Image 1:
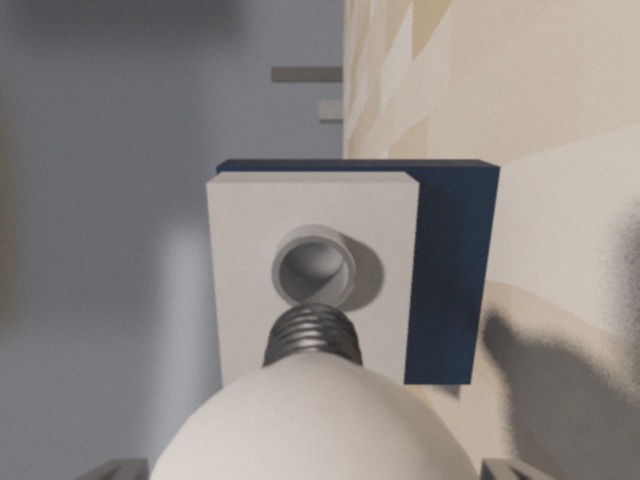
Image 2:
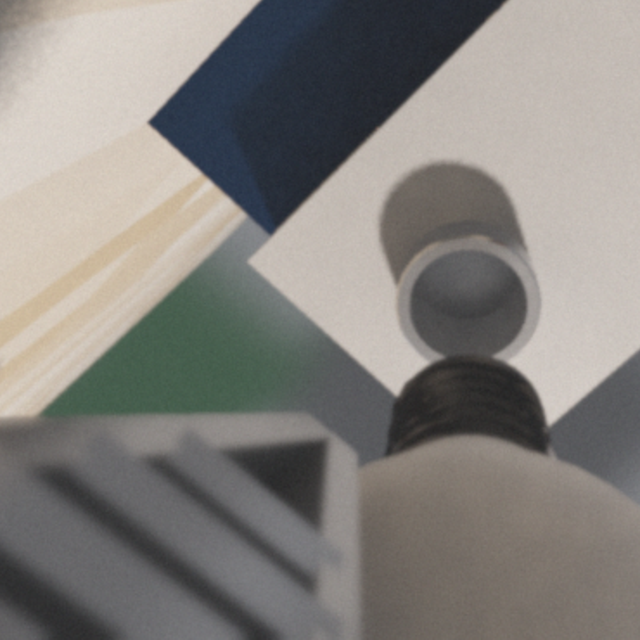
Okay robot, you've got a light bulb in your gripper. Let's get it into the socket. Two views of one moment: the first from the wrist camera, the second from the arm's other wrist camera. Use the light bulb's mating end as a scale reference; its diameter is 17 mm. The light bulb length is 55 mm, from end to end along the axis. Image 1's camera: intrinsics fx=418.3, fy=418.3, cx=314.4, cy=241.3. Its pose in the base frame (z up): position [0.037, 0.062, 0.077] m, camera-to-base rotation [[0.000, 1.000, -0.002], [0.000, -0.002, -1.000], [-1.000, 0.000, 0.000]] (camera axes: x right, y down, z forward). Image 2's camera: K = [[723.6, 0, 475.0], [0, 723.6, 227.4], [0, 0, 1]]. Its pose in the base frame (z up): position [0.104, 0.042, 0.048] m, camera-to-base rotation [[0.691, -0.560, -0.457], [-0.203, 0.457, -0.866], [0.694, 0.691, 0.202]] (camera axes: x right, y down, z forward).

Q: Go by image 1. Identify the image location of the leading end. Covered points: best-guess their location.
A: (312, 341)

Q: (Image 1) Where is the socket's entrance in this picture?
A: (313, 274)

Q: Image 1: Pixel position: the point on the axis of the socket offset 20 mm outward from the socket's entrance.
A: (313, 310)

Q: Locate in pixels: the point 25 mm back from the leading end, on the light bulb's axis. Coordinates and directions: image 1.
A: (313, 444)

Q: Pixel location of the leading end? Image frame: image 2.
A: (469, 421)

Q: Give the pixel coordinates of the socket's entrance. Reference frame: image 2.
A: (468, 306)

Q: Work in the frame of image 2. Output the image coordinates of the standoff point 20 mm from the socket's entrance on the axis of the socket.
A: (470, 364)

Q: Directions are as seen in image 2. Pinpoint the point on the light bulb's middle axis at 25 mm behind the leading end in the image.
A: (468, 594)

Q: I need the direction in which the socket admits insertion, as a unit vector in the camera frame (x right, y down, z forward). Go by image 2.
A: [-0.02, -0.26, 0.97]

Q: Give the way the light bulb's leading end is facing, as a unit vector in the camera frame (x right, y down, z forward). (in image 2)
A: [-0.01, -0.26, 0.97]

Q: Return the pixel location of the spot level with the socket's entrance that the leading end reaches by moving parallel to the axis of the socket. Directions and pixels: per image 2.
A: (466, 308)

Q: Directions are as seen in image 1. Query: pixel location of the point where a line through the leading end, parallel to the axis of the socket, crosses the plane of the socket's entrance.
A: (313, 273)

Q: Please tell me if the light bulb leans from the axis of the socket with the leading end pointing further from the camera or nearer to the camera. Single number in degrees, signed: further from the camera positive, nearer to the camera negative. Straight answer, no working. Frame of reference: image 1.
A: 1

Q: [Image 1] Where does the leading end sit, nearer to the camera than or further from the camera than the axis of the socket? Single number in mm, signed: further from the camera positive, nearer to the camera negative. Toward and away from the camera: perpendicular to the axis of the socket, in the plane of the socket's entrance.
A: -0.5

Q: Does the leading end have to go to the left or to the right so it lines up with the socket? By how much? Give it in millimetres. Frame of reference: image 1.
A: 0.0 mm
